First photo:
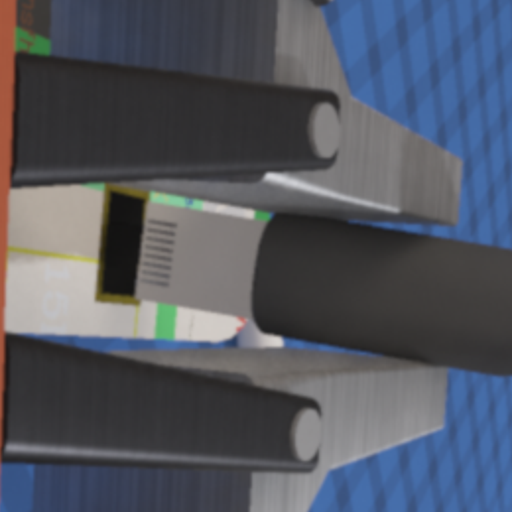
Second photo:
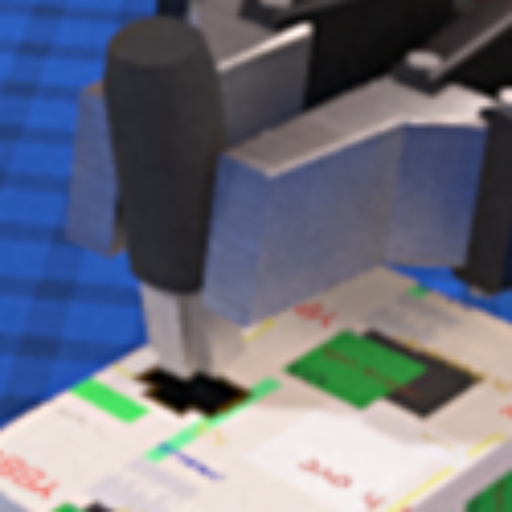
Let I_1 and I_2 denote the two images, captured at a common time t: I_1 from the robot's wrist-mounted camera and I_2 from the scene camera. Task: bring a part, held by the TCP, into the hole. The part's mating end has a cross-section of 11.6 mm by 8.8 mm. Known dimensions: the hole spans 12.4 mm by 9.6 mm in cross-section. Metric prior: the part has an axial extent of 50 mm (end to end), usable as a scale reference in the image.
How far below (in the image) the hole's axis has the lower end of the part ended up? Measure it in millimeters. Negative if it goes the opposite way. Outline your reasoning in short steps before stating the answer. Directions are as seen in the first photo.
Tip at (152, 251), hole at (123, 245)
Gap along the axis ≈ 4.8 mm
Pushed straight in, it lands at (117, 247)
Its miss has a component of 2.9 px down in the image
Scale that way ≈ 8.27 px/mm
Offset = 2.9 / 8.27 = 0.4 mm
So: +0.4
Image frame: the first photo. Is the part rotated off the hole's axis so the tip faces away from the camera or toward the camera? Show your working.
Tip at (152, 251)
30 mm back along its center line: (394, 293)
If it were straight, that would be at (383, 274)
The difference has a component of 16.0 px away from the camera
At about 3.29 px/mm, that's 16.0 / 3.29 = 4.9 mm
Its back end leans asin(4.9 / 30) = 9° that way, so its tip points toward the camera
So: Toward
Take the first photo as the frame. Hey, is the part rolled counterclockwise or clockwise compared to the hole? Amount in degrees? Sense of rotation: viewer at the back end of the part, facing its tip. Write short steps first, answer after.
Across its tip, its midline runs from (145, 298) to (158, 202)
Matched to the hole, that would run from (145, 298) to (159, 202)
So it's rolled about 2° counterclockwise
So: Counterclockwise, 2 deg
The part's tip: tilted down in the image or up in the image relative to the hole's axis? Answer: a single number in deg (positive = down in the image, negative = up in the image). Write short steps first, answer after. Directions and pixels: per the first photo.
Tip at (152, 251)
30 mm back along its center line: (394, 293)
If it were straight, that would be at (383, 274)
The difference has a component of 18.1 px down in the image
At about 8.67 px/mm, that's 18.1 / 8.67 = 2.1 mm
Its back end leans asin(2.1 / 30) = 4° that way, so its tip points up in the image
So: -4
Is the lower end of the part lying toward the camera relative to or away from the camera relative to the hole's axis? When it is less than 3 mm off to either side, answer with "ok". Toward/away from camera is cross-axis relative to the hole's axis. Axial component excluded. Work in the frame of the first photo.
ok
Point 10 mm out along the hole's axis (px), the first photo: (195, 252)
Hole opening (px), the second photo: (193, 386)
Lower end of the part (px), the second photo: (198, 352)
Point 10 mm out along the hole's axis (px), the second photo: (196, 324)
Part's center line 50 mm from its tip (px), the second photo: (155, 41)
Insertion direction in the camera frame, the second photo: [-0.04, 0.90, 0.44]
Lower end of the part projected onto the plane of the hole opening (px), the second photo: (196, 381)
